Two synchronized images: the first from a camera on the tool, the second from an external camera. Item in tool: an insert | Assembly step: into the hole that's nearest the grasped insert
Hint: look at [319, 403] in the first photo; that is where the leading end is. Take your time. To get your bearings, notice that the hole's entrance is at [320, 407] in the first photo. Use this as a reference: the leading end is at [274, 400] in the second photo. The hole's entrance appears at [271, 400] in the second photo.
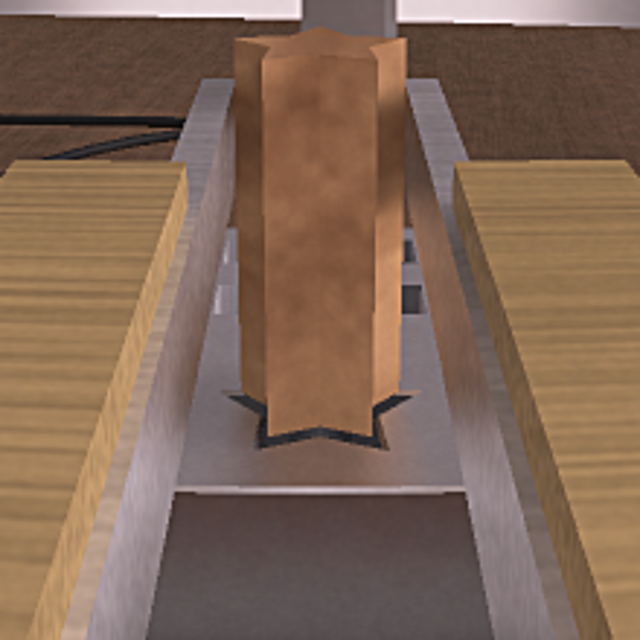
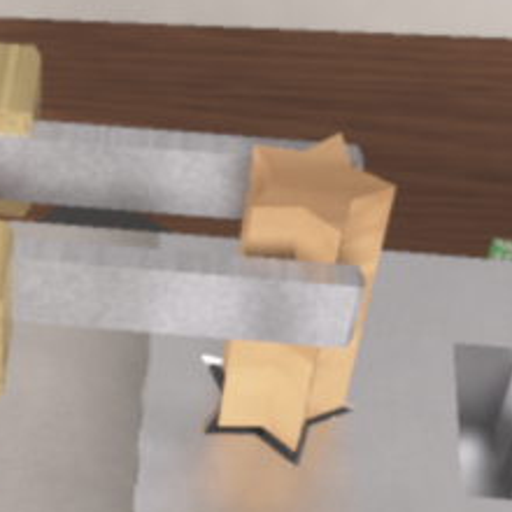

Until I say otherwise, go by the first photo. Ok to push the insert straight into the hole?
Yes. It's lined up and straight, so slide it straight in.
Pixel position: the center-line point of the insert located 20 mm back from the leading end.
[319, 244]
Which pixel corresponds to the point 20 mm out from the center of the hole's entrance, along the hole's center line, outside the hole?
[320, 247]
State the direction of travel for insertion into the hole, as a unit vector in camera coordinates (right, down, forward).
[0.00, 0.97, 0.24]
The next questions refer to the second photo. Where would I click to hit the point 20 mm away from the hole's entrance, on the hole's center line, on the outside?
[289, 305]
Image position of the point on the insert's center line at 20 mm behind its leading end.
[293, 305]
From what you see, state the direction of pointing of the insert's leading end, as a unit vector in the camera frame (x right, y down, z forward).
[-0.01, 0.61, 0.79]
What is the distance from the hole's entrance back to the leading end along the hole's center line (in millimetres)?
0
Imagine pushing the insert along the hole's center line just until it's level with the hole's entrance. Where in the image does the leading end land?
[274, 400]
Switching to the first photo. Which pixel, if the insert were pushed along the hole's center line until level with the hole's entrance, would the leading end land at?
[319, 405]
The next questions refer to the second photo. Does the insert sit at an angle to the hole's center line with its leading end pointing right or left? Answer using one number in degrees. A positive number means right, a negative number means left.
0
